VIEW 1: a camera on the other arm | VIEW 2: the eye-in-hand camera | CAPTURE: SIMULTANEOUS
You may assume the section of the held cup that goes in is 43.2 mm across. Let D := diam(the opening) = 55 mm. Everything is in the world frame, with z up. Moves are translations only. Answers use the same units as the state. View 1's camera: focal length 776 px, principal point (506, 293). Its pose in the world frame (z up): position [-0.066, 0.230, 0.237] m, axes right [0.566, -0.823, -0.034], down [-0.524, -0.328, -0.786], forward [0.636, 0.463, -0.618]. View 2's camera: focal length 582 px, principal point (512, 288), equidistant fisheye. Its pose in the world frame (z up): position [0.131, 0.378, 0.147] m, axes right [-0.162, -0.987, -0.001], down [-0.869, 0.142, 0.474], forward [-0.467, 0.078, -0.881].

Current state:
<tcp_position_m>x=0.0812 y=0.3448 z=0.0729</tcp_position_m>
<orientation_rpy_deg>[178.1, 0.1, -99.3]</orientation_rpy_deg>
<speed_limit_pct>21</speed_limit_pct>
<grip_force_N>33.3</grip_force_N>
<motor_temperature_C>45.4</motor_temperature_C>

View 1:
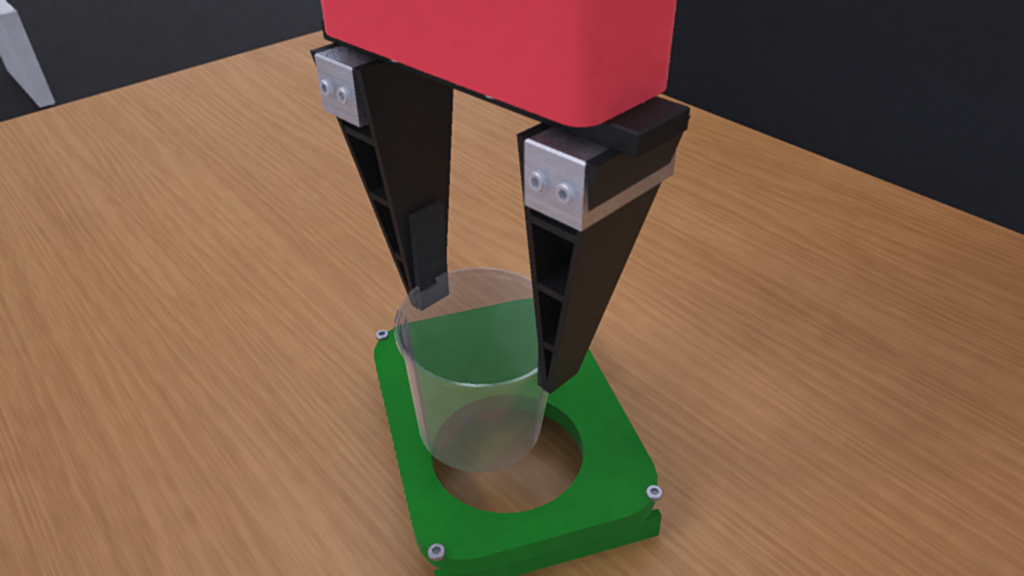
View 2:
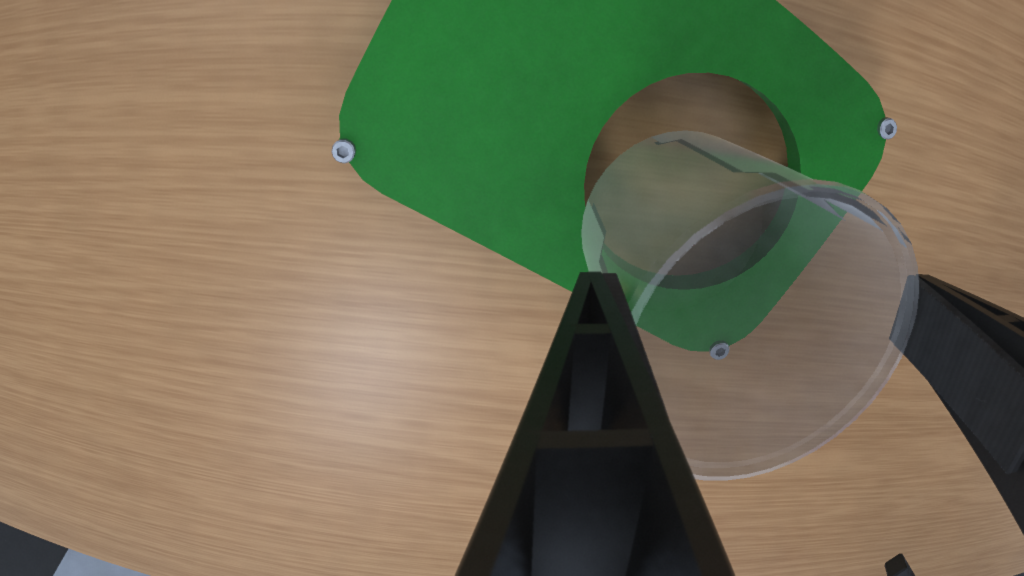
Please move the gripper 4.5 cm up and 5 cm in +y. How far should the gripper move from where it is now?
x=0.0000 y=0.0500 z=0.0450

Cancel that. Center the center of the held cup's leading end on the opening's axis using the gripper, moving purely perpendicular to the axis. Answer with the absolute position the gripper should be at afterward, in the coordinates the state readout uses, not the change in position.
x=0.0848 y=0.3361 z=0.0729

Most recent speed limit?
21%
